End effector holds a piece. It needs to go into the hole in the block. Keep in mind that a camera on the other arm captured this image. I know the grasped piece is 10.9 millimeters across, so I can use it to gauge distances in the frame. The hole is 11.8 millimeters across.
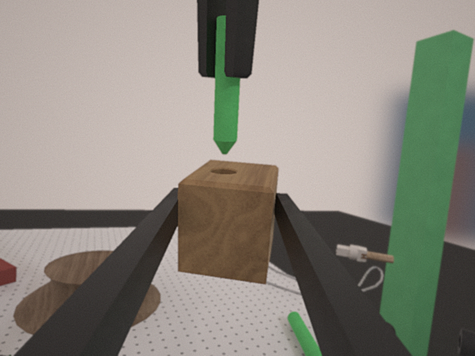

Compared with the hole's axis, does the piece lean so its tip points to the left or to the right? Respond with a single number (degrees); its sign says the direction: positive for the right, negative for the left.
0
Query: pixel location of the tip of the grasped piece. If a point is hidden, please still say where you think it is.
(224, 154)
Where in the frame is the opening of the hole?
(223, 170)
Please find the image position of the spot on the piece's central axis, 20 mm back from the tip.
(226, 109)
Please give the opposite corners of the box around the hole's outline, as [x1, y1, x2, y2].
[210, 167, 236, 174]
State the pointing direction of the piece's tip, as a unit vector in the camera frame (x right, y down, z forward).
[-0.05, 0.97, 0.25]
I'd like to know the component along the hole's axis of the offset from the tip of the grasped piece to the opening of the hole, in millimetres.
7
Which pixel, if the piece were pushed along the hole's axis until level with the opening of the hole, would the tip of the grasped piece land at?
(223, 170)
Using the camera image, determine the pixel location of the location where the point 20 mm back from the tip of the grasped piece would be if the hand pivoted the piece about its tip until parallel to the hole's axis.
(226, 109)
